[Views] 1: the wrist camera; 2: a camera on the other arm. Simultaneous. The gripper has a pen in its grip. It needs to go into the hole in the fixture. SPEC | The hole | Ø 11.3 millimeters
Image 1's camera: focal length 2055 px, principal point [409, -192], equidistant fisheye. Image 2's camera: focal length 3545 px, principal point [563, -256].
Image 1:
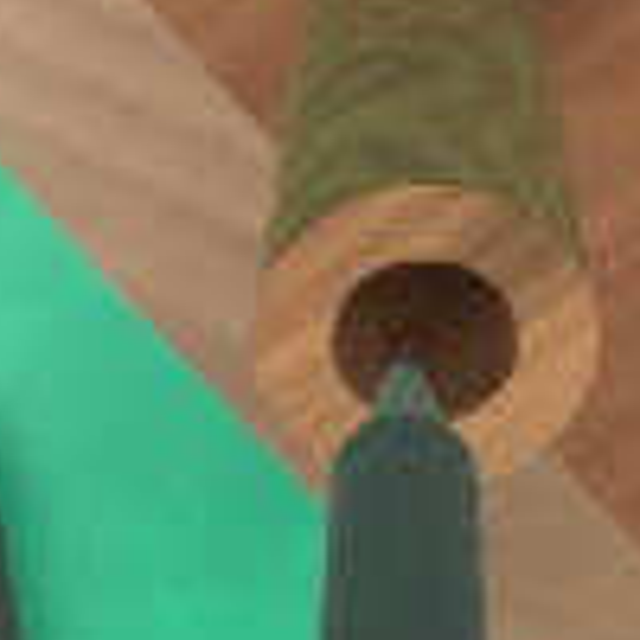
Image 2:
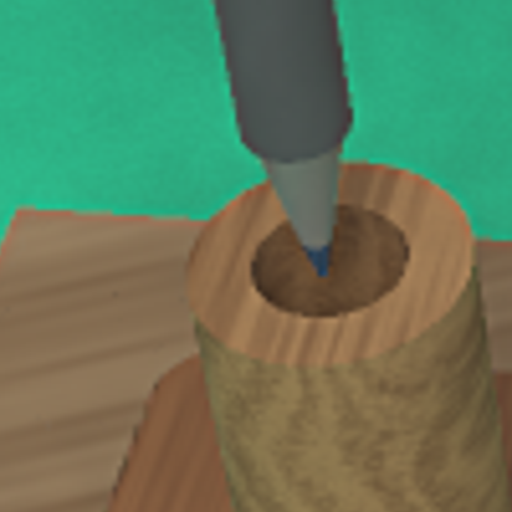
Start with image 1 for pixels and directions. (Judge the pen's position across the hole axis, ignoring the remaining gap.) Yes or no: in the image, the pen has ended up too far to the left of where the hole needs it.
Yes
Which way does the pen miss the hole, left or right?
left
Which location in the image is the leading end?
[405, 354]
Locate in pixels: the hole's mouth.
[425, 342]
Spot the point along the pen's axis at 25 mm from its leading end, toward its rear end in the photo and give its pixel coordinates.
[403, 591]
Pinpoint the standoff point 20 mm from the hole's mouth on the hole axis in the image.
[428, 522]
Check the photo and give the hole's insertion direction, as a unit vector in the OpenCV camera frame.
[0.00, -0.22, 0.98]
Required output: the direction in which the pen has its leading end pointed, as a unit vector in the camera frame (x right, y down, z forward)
[0.00, -0.22, 0.98]
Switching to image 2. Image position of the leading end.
[322, 273]
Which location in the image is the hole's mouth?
[330, 260]
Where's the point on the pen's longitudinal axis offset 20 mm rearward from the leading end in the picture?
[284, 57]
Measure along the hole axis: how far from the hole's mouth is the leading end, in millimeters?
0.2 mm
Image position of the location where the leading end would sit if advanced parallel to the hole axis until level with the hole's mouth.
[322, 274]
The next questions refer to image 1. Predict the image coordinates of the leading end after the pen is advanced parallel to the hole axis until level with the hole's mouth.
[405, 353]
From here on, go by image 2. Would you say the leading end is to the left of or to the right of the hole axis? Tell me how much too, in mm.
Left, 0.7 mm
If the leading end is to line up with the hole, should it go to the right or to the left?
Right
